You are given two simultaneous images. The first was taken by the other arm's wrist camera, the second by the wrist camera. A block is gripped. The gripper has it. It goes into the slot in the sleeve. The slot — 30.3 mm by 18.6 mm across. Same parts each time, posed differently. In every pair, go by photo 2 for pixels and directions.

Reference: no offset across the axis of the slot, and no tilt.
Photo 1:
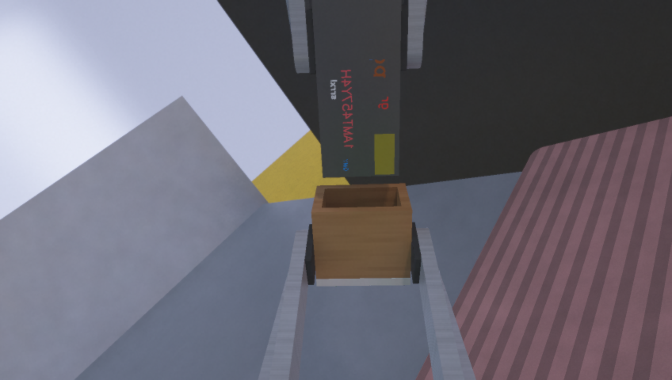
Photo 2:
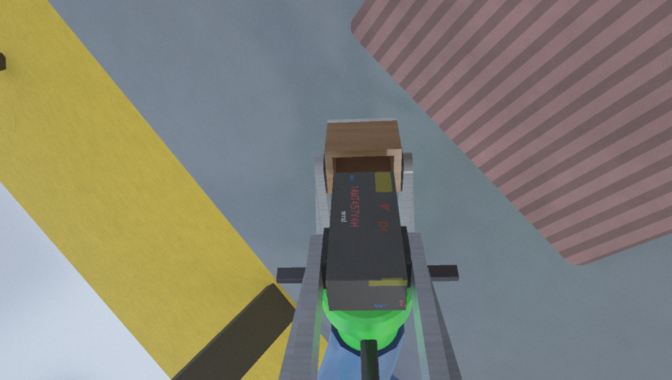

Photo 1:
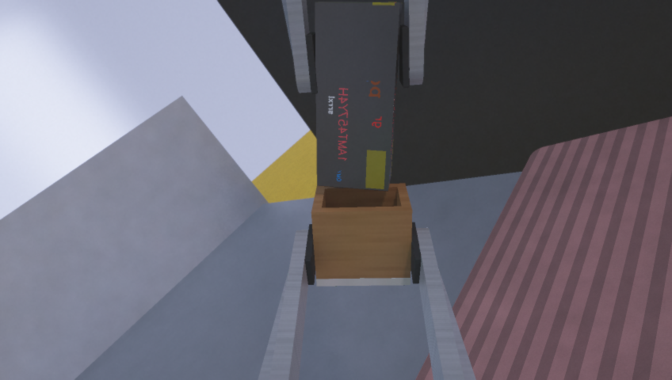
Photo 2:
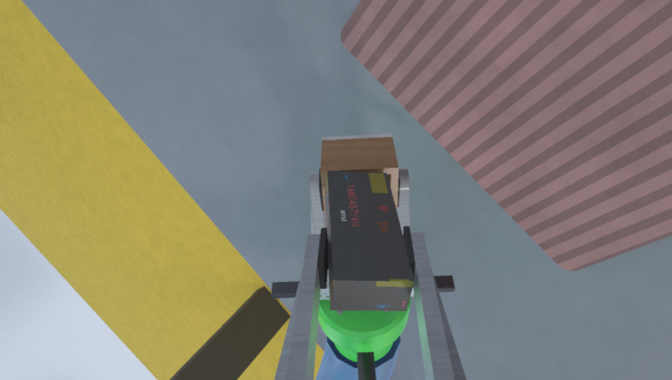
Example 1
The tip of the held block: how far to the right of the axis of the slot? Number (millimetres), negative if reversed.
-2.2

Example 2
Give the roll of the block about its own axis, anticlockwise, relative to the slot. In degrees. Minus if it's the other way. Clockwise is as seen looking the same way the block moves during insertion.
-8

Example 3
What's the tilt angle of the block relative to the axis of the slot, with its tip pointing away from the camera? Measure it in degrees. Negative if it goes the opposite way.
0

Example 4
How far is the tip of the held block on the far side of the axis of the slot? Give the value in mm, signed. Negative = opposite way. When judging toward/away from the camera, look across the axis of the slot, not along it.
-6.6

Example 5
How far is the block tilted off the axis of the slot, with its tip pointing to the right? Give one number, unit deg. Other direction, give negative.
-3

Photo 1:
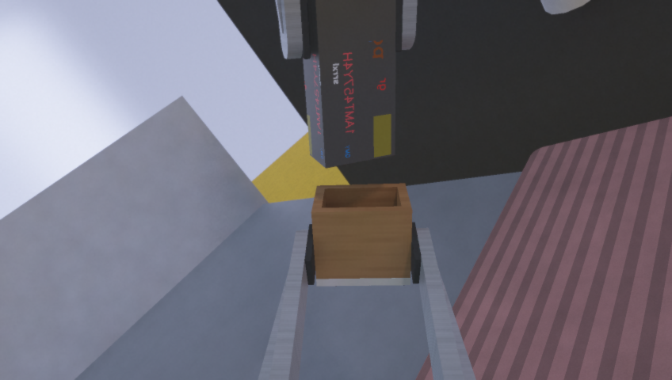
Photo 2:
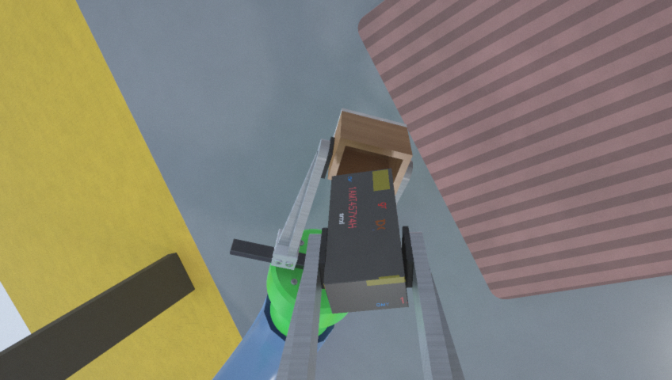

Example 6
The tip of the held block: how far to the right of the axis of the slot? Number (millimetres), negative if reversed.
-3.0

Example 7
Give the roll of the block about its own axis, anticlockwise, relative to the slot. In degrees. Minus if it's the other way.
25

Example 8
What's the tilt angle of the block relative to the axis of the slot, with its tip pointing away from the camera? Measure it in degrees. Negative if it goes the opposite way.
0

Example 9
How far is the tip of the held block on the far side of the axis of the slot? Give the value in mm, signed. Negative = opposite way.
-1.0

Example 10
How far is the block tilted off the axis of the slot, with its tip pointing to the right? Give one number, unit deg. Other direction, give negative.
0
